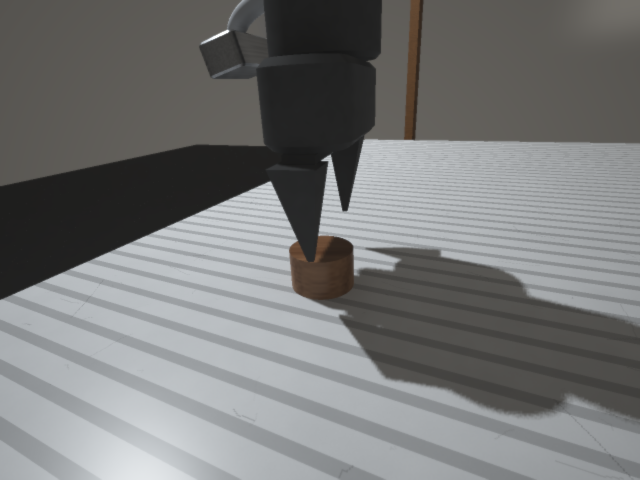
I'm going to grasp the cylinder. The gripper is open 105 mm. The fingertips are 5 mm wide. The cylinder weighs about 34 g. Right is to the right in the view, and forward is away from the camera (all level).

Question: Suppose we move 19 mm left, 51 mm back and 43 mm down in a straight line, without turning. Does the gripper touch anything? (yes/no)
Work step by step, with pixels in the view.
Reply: Path of the gripper's tip: [330, 232] to [308, 313]
Height above the table: 34 mm to -9 mm
After 55 mm, a finger hits the table at [291, 340].
Answer: yes
